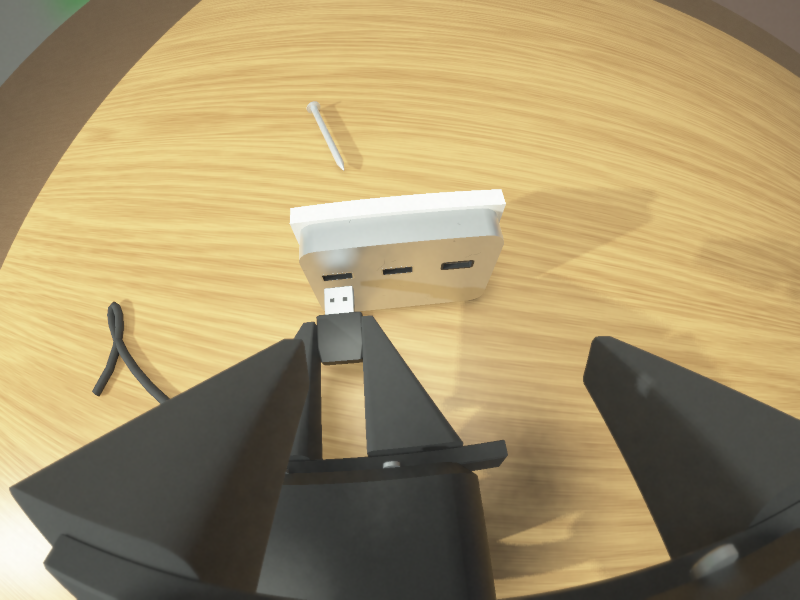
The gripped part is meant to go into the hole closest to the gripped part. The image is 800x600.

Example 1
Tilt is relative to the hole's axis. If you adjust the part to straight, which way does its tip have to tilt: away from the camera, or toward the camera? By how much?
Away from the camera, 3 degrees
